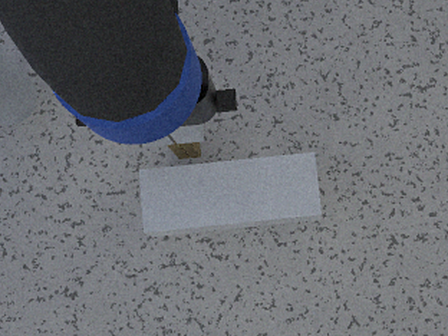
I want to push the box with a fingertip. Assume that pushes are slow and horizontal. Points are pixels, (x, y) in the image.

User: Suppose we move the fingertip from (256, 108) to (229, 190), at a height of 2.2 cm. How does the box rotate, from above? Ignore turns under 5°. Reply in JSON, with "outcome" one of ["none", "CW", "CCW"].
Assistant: {"outcome": "none"}
